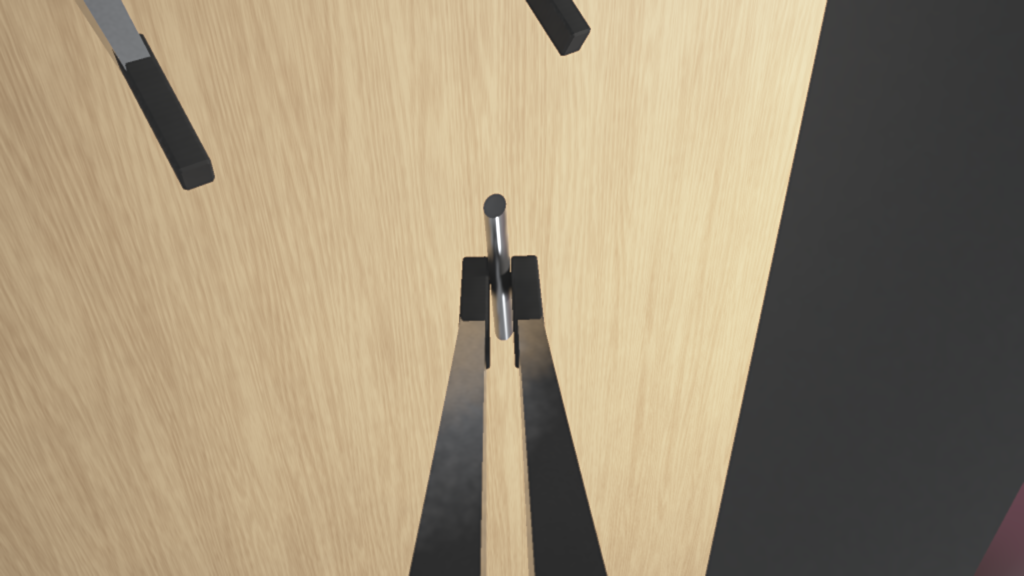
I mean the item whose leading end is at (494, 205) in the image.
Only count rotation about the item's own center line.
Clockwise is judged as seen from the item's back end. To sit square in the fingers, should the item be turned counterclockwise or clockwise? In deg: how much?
Clockwise, 5°
